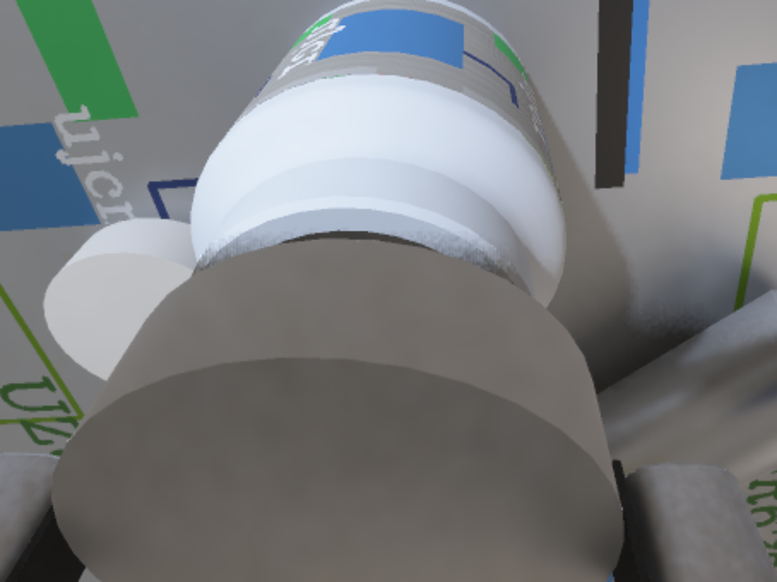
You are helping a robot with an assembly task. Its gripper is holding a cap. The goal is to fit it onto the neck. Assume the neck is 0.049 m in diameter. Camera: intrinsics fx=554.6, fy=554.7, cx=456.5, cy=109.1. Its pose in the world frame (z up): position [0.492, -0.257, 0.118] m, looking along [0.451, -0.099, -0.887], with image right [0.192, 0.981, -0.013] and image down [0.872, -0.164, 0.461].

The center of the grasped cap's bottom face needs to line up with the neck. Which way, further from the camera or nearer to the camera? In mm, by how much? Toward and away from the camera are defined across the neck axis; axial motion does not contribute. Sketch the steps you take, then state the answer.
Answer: Leading end at (365, 414), neck at (362, 345)
Gap along the axis ≈ 10.2 mm
Pushed straight on, it lands at (376, 343)
Its miss has a component of 3.6 px nearer to the camera
Scale that way ≈ 5.0 px/mm
Offset = 3.6 / 5.0 = 0.7 mm
Answer: Further, 0.7 mm

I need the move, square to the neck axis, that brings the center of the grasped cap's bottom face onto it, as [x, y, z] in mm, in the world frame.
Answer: [-0.1, -2.1, 0.0]

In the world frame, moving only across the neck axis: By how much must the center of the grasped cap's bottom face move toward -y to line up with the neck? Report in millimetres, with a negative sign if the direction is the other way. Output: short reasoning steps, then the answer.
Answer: Move to the right ≈ -2.0 mm, along [0.38, 0.93, 0.00]
Move further from the camera ≈ 0.7 mm, along [0.93, -0.38, 0.00]
y: -2.0 × 0.93 + 0.7 × -0.38 = -2.1 mm
Answer: 2.1

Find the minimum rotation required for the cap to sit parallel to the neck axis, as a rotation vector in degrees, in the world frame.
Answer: [0, 0, 0]

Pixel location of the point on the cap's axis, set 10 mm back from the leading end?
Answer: (349, 504)

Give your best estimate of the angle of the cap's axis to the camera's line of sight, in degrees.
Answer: 57 deg

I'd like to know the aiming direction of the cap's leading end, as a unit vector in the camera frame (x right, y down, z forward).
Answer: [0.01, -0.46, 0.89]

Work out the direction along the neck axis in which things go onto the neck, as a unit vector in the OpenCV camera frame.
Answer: [0.01, -0.46, 0.89]

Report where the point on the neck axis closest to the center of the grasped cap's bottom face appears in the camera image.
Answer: (348, 415)
